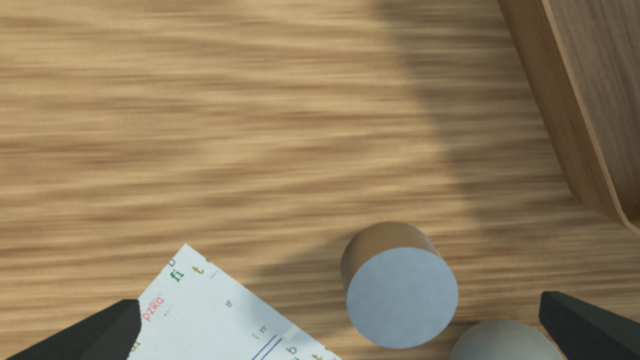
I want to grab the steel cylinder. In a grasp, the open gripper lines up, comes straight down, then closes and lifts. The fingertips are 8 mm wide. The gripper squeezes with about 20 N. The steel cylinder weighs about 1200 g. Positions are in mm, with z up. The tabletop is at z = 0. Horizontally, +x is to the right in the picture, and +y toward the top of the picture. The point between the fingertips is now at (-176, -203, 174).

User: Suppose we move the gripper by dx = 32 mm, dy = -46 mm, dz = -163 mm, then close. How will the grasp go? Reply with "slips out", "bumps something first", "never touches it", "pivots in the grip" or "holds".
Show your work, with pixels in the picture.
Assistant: Open fingertips: (289, 237) and (448, 234)
Their height above the table: 11 mm
Way in: clear.
The fingers overlap it by 32 mm from their tips.
They meet a corner or a slope.
That's too steep for friction to hold.
Answer: slips out
